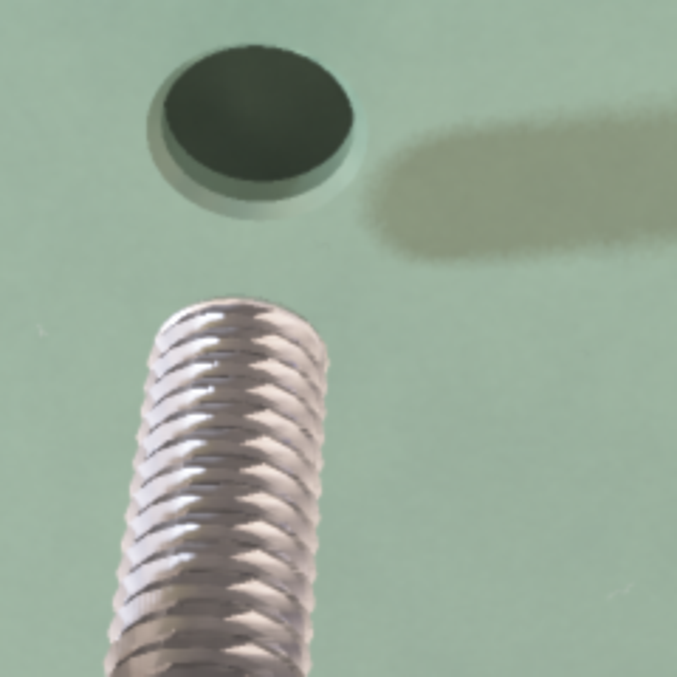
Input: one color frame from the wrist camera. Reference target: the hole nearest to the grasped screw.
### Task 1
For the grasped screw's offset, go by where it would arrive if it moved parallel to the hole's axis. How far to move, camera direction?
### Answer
5.9 mm toward the camera.
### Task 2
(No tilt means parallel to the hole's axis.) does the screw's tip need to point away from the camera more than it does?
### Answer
yes
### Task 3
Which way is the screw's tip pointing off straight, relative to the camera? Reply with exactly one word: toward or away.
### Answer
toward
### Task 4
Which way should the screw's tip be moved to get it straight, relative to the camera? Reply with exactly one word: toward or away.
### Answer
away
